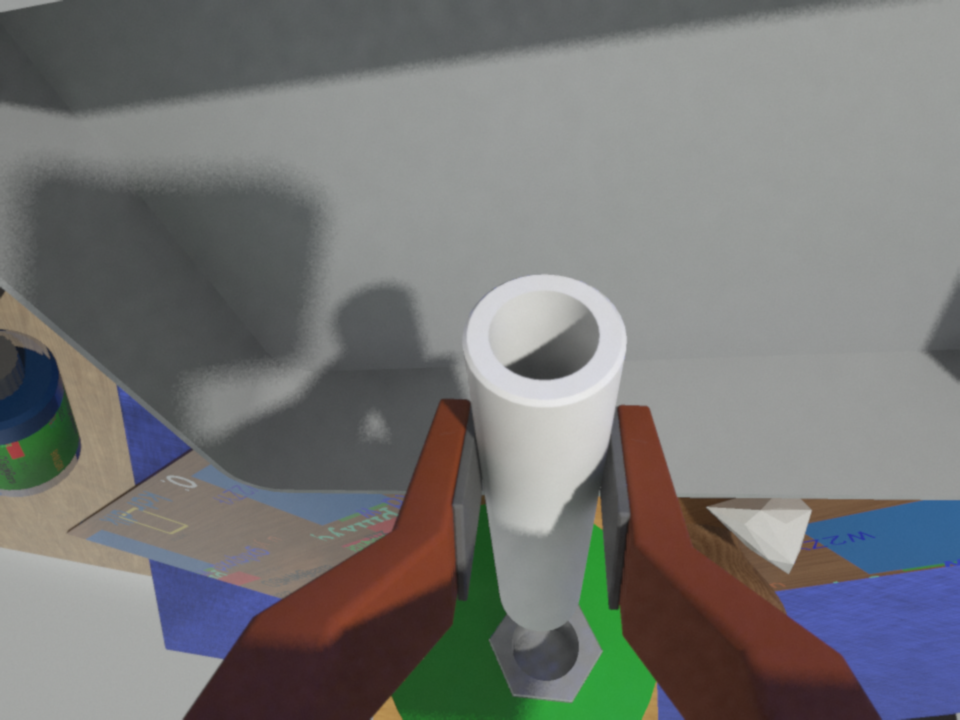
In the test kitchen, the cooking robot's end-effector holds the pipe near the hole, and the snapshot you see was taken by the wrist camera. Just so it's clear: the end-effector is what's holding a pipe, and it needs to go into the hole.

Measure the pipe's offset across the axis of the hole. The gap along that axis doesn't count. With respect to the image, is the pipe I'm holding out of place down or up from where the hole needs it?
up

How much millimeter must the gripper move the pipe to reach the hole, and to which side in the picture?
2.4 mm to the right
